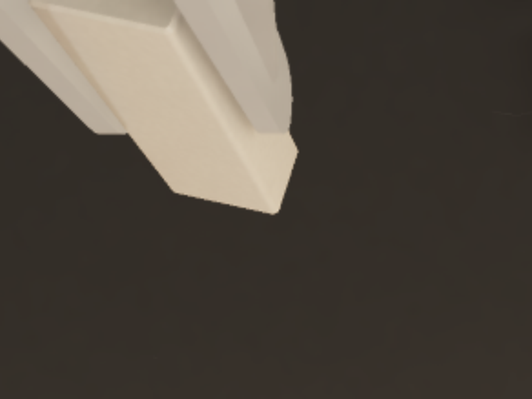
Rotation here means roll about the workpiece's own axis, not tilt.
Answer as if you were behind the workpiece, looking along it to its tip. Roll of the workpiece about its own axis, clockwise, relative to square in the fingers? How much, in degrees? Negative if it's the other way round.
13.2
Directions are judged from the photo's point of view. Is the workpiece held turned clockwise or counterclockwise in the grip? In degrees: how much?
clockwise, 13.2 degrees
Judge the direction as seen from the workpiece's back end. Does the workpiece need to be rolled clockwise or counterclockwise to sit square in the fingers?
counterclockwise
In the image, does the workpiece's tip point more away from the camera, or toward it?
away
